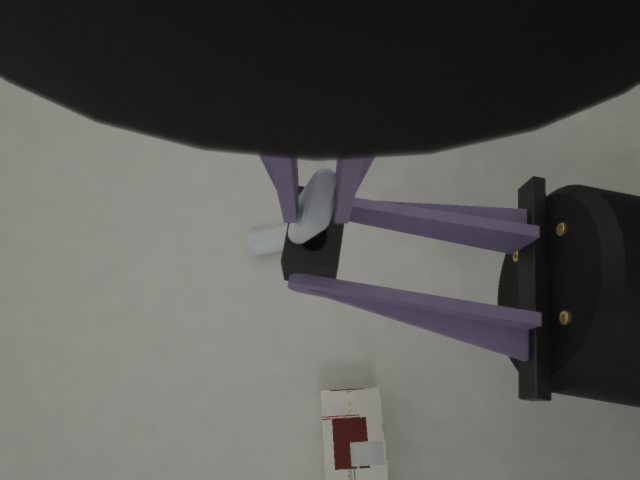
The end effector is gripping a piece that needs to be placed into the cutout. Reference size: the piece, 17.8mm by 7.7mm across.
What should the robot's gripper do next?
Swing the piece's tail end 9° to the left and 15° further from the camera, pivoting on its tip. Twist it 4° anticlockwise, as seen from its tail end. Shift the piece 4.8 mm to the right and 1.7 mm nearer to the camera. Then slide it straight in.
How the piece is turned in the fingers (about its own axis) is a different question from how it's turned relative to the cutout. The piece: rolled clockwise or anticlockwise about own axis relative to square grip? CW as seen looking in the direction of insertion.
Clockwise
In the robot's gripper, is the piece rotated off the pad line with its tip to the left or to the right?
Left
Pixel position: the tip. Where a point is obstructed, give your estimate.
(302, 219)
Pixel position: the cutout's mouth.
(315, 225)
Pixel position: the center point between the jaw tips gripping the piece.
(316, 208)
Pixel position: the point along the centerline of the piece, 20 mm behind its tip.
(310, 210)
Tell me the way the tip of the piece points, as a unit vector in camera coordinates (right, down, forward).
[-0.17, 0.10, 0.98]
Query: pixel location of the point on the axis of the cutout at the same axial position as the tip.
(315, 223)
